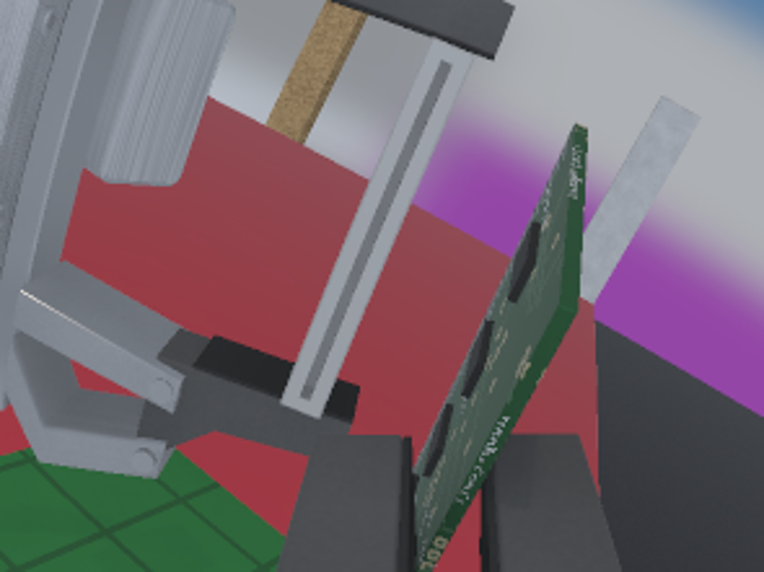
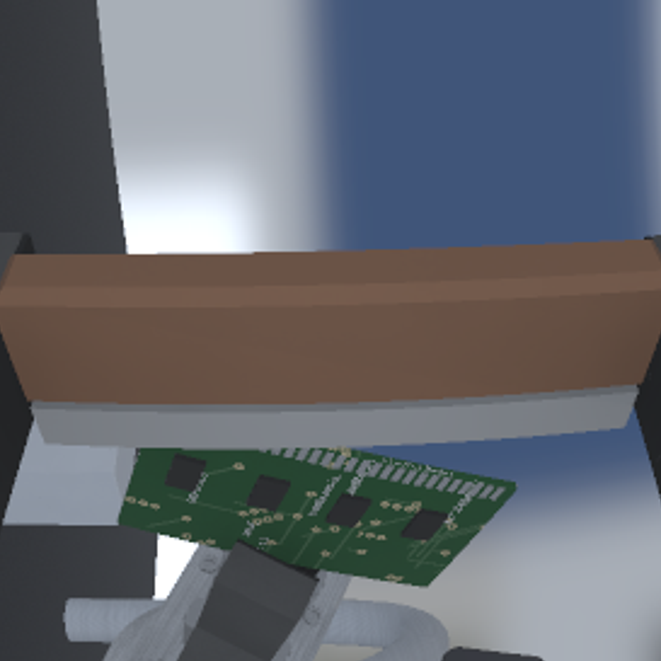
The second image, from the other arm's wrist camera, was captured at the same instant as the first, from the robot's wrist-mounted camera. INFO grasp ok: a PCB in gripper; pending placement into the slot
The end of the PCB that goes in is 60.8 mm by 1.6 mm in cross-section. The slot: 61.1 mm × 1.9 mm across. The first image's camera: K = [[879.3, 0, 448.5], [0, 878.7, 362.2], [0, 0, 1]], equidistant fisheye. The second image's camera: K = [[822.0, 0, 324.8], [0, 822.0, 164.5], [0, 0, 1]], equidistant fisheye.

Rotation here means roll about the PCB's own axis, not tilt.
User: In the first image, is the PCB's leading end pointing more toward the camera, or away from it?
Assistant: away

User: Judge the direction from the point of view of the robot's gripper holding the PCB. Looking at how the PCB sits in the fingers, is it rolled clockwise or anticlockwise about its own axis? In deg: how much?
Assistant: 19.4 deg clockwise
